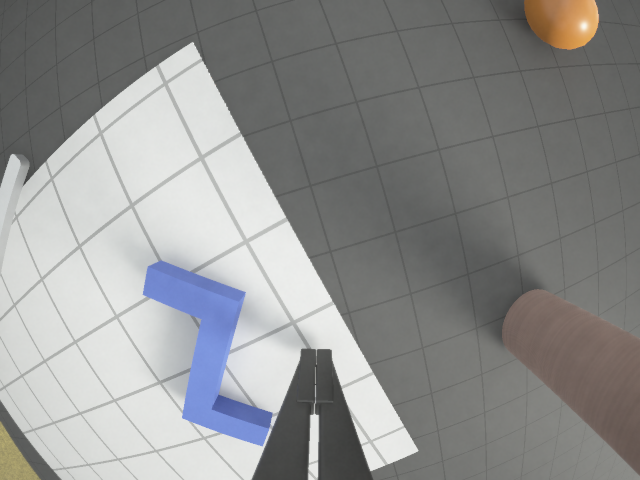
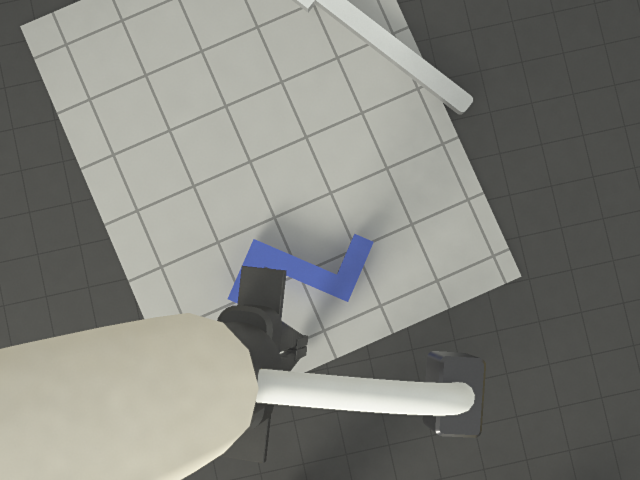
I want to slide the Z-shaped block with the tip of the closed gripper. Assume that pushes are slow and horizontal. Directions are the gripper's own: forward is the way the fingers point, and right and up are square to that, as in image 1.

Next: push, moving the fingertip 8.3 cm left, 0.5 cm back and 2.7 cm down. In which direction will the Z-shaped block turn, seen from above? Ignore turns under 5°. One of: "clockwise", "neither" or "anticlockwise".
clockwise

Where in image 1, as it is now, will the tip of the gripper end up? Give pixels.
(161, 387)

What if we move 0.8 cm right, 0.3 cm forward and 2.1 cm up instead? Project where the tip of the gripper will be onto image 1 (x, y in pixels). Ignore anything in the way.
(334, 314)

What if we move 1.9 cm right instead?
(357, 356)

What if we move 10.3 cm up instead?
(322, 118)
